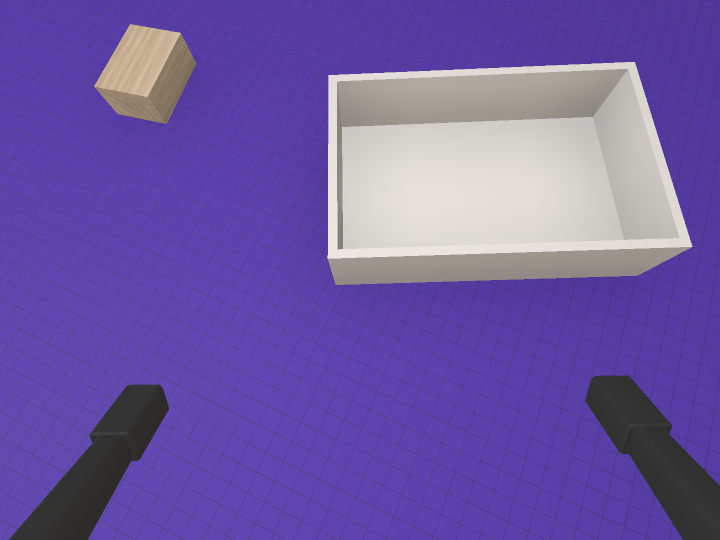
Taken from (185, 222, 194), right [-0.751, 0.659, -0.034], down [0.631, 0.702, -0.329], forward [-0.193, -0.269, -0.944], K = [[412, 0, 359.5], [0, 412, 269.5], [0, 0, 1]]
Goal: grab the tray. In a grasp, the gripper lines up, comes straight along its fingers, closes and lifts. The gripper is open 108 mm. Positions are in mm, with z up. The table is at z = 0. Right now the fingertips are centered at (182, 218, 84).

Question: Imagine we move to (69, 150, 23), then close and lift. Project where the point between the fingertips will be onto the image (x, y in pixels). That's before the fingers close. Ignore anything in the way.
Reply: (451, 132)

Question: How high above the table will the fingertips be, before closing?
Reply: 23 mm

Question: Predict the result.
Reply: A finger hits the tray on the way in.

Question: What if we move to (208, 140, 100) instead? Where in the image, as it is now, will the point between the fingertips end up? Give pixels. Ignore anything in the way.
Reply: (96, 223)

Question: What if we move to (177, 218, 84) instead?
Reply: (388, 380)
